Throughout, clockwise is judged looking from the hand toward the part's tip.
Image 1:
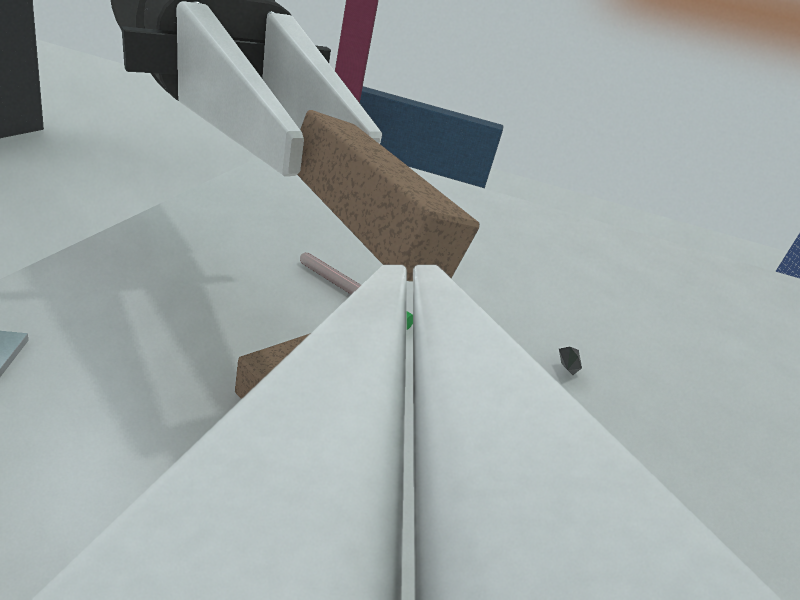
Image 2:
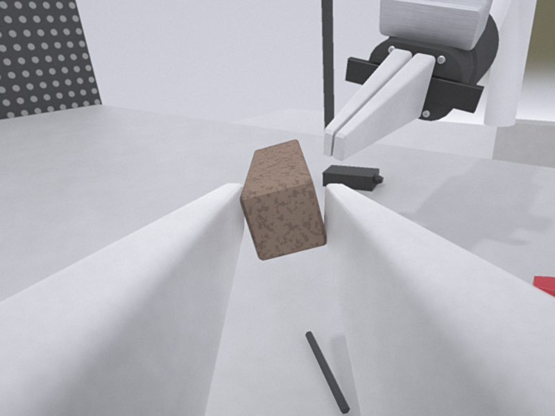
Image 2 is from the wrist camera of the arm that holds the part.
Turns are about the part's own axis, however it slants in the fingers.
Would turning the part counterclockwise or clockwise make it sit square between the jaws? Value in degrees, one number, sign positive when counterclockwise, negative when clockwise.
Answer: -15
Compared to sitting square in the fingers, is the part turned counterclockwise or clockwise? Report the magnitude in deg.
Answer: Counterclockwise, 15°
